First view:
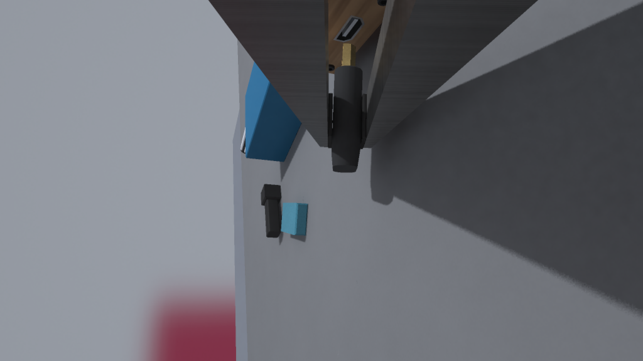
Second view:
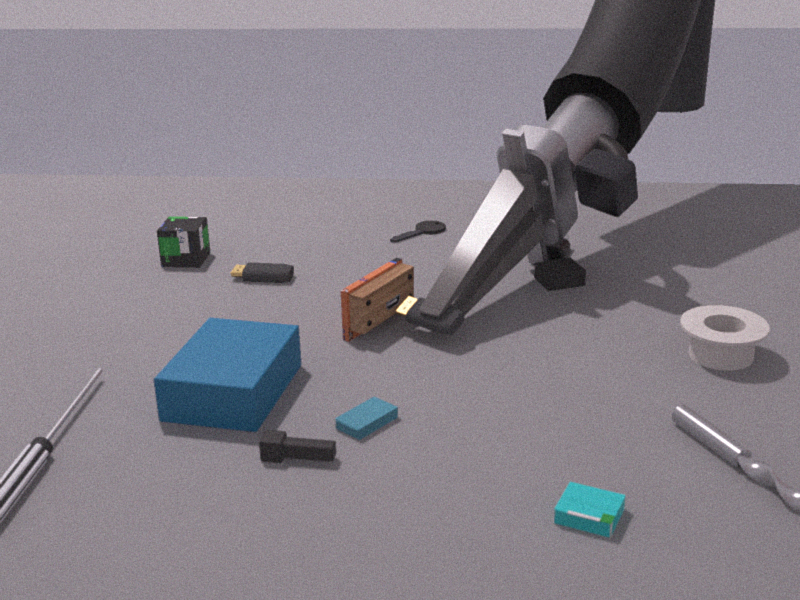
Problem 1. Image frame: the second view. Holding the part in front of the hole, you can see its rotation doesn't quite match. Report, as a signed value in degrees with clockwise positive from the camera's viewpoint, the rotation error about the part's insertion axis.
-21 degrees
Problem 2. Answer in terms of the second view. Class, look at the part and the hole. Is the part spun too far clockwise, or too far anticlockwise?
anticlockwise
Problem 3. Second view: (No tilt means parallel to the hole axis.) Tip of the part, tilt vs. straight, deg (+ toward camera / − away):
-5°
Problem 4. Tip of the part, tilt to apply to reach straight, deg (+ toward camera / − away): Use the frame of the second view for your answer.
5°
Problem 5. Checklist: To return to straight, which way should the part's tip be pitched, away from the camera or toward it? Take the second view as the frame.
The tip should be pitched 5° toward the camera.
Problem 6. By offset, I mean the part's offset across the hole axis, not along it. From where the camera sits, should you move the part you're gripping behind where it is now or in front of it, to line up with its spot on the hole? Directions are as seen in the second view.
Behind
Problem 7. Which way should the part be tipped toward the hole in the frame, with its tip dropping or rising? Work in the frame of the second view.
dropping
